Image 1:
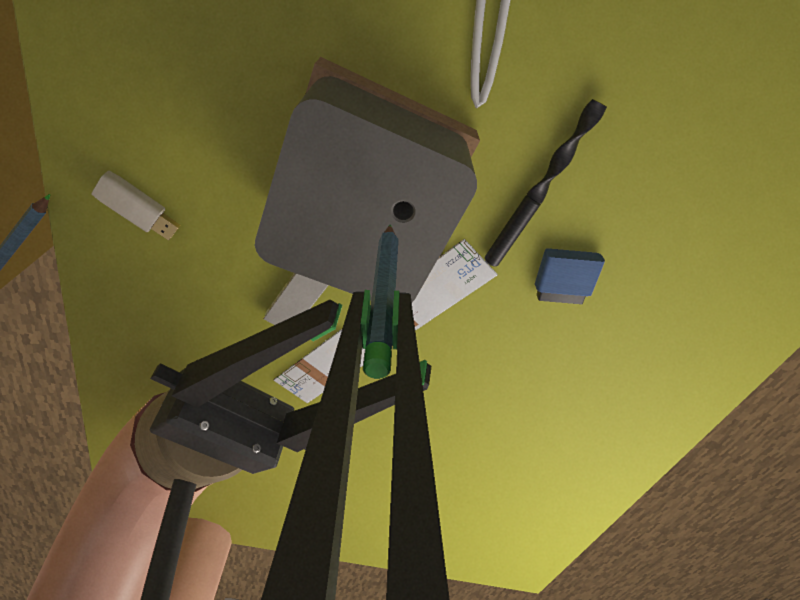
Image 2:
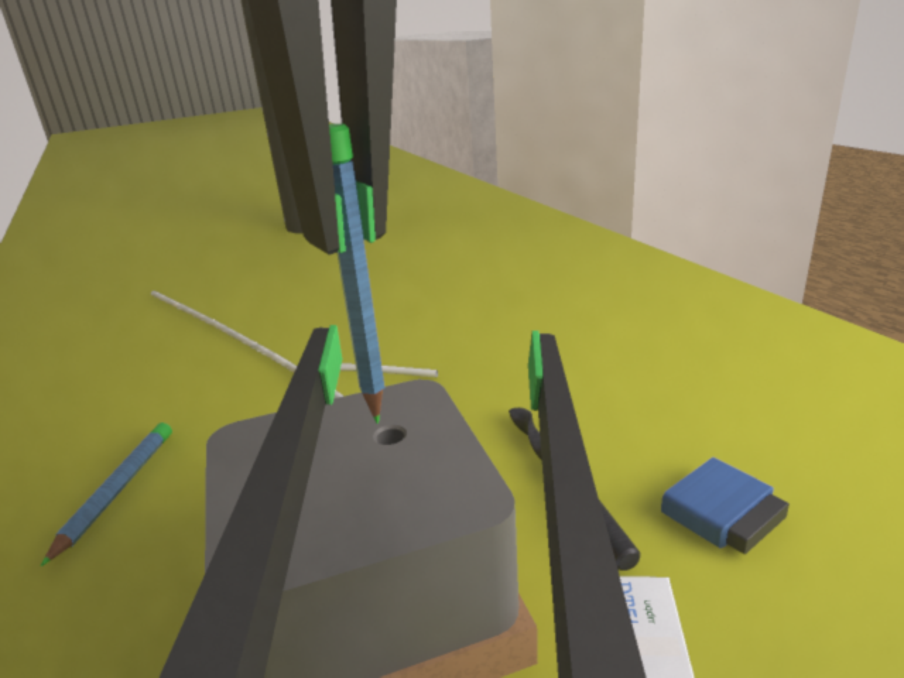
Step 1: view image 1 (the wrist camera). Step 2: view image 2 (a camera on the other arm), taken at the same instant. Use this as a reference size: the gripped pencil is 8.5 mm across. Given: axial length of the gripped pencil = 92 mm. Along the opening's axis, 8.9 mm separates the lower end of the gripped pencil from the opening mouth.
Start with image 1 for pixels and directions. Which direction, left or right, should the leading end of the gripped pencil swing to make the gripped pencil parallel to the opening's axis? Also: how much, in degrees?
0°
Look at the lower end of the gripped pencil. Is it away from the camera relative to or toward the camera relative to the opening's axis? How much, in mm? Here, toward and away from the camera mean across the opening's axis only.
away, 3 mm
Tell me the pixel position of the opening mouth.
(403, 211)
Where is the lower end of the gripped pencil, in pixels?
(390, 225)
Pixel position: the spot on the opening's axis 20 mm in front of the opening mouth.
(402, 232)
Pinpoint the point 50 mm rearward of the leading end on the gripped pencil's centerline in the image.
(384, 289)
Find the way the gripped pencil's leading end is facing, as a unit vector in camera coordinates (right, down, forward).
[0.03, -0.59, 0.81]
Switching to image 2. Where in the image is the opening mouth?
(390, 434)
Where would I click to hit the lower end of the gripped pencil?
(377, 422)
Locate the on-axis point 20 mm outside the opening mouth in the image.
(382, 383)
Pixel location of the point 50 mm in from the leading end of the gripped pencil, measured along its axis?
(354, 278)
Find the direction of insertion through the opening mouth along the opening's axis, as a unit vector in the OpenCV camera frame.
[0.07, 0.88, 0.46]
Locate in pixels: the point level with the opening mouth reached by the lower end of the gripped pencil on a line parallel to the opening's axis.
(380, 445)
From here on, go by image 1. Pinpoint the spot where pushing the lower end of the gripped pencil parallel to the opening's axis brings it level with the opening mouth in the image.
(390, 216)
